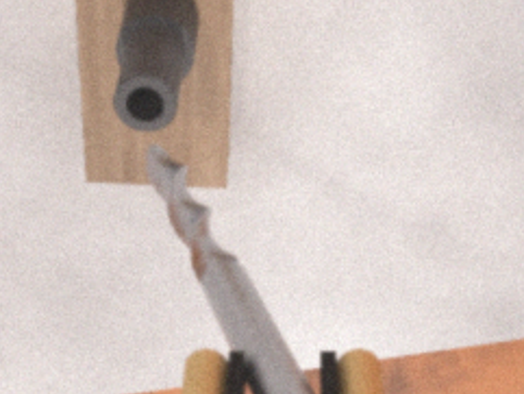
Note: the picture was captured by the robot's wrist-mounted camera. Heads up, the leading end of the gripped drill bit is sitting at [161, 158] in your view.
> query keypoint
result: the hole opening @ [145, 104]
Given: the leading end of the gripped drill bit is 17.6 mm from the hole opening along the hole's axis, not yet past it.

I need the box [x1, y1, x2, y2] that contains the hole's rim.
[126, 87, 164, 121]
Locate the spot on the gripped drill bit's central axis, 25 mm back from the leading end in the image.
[191, 217]
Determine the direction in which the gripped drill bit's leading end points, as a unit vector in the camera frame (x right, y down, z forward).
[-0.26, -0.50, 0.83]
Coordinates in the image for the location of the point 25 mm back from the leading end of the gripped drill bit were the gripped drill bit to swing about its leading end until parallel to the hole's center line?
[148, 238]
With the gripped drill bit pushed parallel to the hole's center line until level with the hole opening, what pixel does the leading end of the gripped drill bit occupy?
[168, 111]
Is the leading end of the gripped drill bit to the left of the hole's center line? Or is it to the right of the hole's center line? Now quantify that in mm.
5 mm right
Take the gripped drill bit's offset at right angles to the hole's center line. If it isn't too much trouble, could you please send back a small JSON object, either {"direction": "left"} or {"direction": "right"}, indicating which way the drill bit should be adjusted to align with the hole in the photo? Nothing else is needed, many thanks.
{"direction": "left"}
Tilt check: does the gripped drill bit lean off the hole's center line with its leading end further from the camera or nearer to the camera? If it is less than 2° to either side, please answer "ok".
Further
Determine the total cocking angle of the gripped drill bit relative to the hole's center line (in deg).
18
